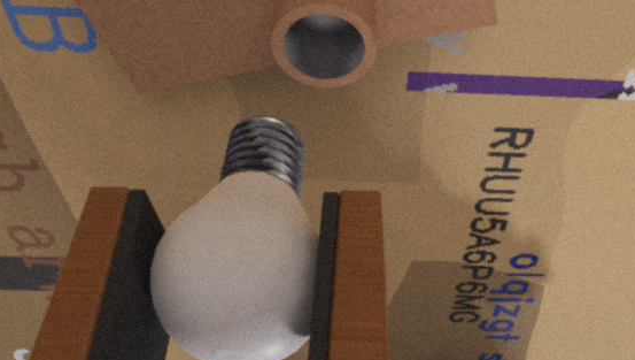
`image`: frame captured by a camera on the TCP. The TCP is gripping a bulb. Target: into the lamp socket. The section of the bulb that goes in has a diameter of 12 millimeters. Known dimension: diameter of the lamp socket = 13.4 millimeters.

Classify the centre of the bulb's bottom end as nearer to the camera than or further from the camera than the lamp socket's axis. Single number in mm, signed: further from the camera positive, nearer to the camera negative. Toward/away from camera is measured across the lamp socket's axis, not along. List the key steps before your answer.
Leading end at x=268, y=142, lamp socket at x=324, y=47
Gap along the axis ≈ 18.1 mm
Pushed straight in, it lands at x=276, y=62
Its miss has a component of 20.4 px further from the camera
Scale that way ≈ 4.76 px/mm
Offset = 20.4 / 4.76 = 4.3 mm
Answer: 4.3
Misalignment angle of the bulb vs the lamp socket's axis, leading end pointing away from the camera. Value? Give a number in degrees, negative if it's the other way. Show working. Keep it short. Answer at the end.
If it were straight, the bulb would be seen about 47° from end-on
It's seen about 45° from end-on
Its back end leans 47 - 45 = 2° nearer to the camera, so its leading end points further from the camera
Answer: 2
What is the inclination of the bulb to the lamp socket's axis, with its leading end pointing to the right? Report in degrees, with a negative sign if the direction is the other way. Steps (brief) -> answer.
Leading end at x=268, y=142
30 mm back along its center line: x=238, y=303
If it were straight, that would be at x=251, y=309
The difference has a component of 12.8 px to the left
At about 7.76 px/mm, that's 12.8 / 7.76 = 1.6 mm
Its back end leans asin(1.6 / 30) = 3° that way, so its leading end points to the right
Answer: 3
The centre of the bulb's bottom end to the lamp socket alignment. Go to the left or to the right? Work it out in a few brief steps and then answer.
Leading end at x=268, y=142, lamp socket at x=324, y=47
Gap along the axis ≈ 18.1 mm
Pushed straight in, it lands at x=276, y=62
Its miss has a component of 47.0 px to the left
Scale that way ≈ 6.14 px/mm
Offset = 47.0 / 6.14 = 7.7 mm
Answer: Right
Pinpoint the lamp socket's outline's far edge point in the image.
x=320, y=78
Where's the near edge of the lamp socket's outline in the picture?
x=327, y=14
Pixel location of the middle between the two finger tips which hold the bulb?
x=248, y=230
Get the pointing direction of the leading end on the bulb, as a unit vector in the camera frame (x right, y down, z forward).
[0.02, -0.80, 0.59]
